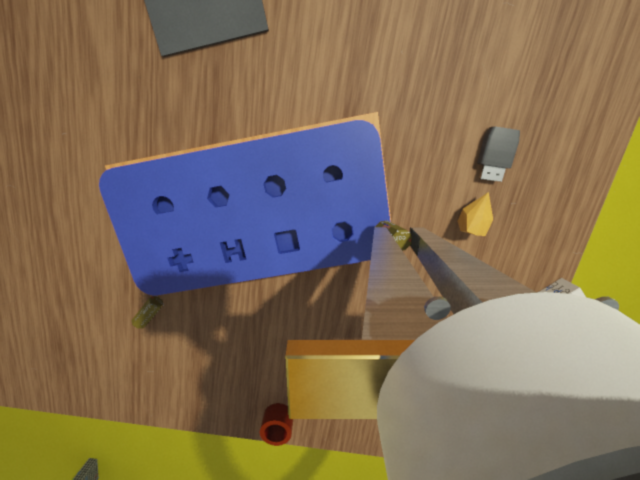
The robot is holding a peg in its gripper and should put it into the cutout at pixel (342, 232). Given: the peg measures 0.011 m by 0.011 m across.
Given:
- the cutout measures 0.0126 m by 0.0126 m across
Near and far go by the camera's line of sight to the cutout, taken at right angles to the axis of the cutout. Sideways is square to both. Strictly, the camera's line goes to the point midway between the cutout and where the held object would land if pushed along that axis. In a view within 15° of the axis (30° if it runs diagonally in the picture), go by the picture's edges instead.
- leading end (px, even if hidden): [382, 229]
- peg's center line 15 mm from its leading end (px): [393, 235]
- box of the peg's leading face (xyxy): [375, 221, 390, 237]
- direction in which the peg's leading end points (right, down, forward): [-0.18, -0.25, 0.95]
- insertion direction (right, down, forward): [0.02, -0.28, 0.96]
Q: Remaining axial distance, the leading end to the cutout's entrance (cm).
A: Hard to tell from nearly end-on: about 0.80 to 2.90 cm. A side view would settle it.
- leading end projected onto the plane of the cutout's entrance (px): [379, 224]
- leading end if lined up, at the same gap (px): [343, 237]
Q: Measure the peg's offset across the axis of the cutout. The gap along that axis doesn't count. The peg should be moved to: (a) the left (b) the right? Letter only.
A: a
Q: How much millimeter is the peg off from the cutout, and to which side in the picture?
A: 22.9 mm to the right
